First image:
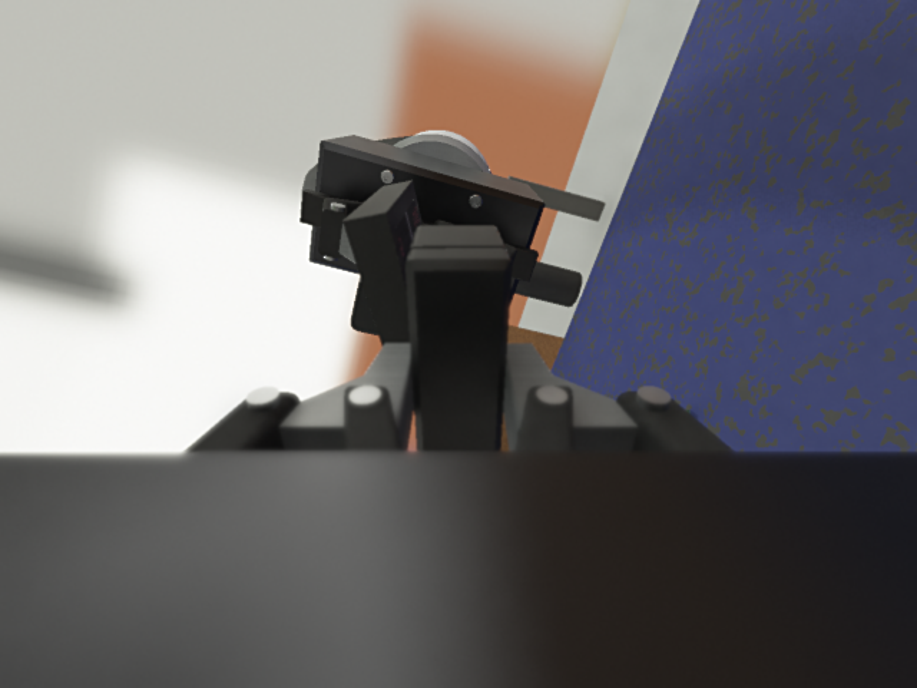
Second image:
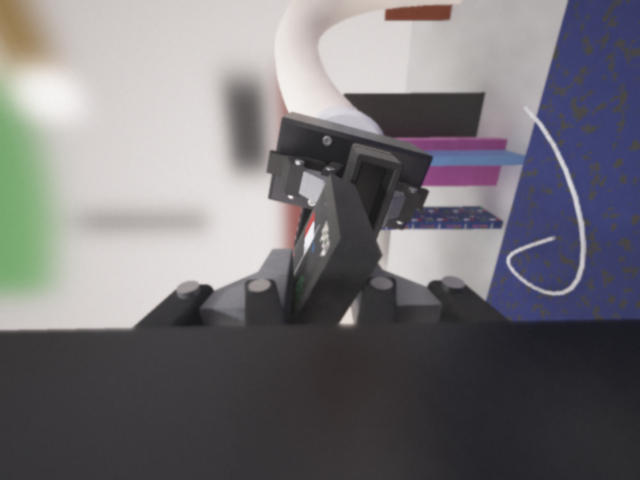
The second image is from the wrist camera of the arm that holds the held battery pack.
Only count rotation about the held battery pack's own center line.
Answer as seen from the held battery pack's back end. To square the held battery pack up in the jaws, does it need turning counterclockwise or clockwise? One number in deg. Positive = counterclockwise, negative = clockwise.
25.7
